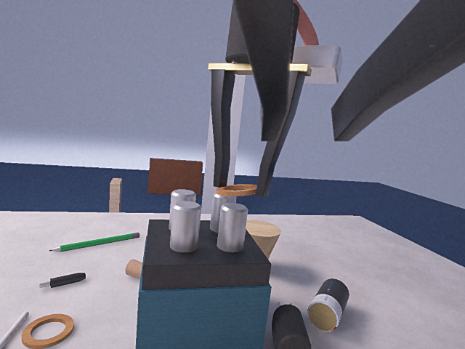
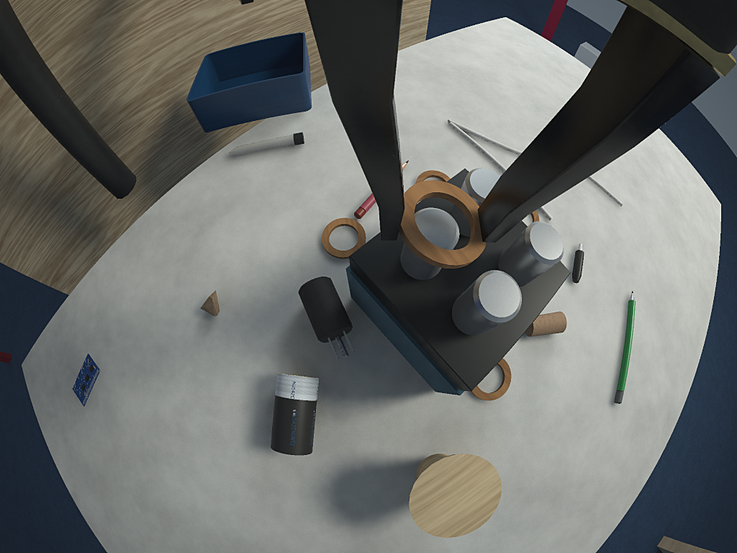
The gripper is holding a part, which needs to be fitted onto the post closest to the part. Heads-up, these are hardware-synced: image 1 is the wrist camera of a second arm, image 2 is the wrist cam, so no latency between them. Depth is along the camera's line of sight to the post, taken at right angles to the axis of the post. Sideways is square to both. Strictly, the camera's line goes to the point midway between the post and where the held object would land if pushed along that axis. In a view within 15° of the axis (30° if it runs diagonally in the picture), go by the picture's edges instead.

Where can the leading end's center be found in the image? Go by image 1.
(238, 192)
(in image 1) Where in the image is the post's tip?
(234, 206)
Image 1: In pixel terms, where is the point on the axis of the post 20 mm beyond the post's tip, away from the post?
(237, 184)
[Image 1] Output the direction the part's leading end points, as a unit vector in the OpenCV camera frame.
[0.06, 0.99, 0.11]
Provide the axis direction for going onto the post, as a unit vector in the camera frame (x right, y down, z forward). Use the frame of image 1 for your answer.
[-0.11, 0.98, 0.18]
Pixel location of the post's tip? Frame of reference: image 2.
(435, 228)
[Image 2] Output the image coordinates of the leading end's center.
(442, 224)
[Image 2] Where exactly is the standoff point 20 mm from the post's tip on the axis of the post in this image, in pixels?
(444, 205)
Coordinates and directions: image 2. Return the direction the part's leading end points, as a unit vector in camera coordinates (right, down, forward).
[-0.18, 0.34, 0.92]
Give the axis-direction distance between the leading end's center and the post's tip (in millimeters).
12
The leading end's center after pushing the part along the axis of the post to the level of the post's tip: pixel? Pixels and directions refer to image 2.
(436, 237)
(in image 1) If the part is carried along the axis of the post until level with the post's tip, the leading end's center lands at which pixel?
(236, 205)
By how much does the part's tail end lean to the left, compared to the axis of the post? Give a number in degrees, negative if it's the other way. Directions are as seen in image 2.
-9
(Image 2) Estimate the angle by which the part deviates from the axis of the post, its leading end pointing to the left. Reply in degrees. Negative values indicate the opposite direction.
9
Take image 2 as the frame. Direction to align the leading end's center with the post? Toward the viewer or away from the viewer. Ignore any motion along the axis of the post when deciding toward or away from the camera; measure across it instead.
Away
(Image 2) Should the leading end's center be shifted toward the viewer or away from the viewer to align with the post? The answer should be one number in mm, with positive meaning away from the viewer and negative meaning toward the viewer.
4
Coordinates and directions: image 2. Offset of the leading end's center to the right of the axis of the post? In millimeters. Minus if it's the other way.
2
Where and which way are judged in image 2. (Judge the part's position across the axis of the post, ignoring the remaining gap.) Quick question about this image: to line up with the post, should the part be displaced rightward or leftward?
It should be displaced leftward.
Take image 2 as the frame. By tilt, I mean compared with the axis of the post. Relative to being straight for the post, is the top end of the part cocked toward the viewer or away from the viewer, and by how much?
Away from the viewer, 5°
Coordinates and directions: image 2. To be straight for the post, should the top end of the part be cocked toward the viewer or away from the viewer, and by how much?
Toward the viewer, 5°
